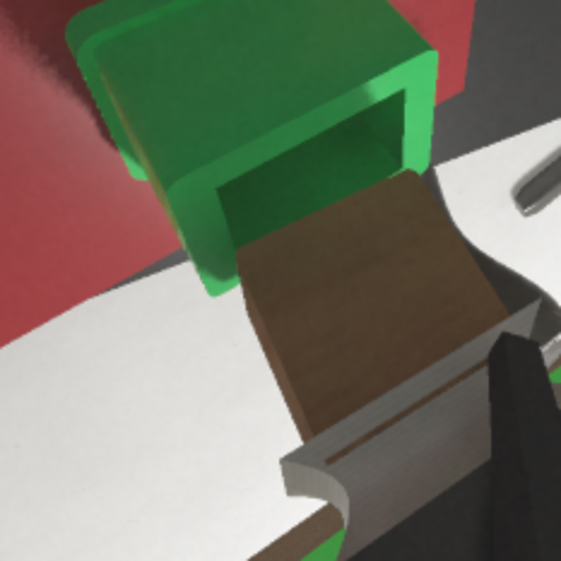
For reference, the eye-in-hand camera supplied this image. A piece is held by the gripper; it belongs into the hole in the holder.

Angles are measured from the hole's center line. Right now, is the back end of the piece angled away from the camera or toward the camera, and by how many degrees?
Away from the camera, 2 degrees

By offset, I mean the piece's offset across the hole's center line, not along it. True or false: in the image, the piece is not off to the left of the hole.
False

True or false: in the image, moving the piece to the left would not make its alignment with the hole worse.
False

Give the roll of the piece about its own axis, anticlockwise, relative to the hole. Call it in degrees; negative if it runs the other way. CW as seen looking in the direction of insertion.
-2

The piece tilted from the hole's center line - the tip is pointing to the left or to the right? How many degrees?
5° right

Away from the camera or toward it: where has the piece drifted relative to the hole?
Away from it

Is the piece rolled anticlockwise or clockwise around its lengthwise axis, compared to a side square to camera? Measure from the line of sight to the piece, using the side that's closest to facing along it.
Clockwise

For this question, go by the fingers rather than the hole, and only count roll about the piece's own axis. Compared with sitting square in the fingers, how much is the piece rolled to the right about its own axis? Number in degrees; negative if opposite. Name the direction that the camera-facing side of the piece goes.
-25

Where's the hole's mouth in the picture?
(321, 177)

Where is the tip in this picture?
(326, 236)

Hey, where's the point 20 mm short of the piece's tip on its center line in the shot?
(389, 355)

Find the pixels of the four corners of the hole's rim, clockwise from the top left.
(215, 188), (405, 87), (402, 168), (240, 264)

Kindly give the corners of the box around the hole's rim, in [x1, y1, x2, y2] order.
[215, 87, 405, 264]

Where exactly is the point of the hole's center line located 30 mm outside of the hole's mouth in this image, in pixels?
(440, 344)

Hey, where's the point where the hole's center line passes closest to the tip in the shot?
(338, 201)

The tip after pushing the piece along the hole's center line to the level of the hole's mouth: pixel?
(310, 212)
